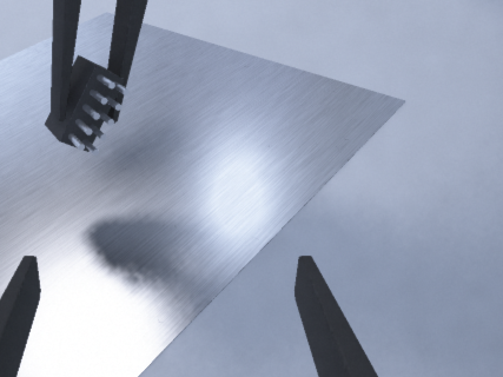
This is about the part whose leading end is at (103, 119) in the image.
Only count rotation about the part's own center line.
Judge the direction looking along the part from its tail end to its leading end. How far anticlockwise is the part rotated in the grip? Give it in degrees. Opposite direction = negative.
+19

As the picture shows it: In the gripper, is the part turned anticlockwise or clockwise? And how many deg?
19 degrees clockwise

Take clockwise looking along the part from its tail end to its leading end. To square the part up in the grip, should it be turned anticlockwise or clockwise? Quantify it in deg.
19 degrees clockwise
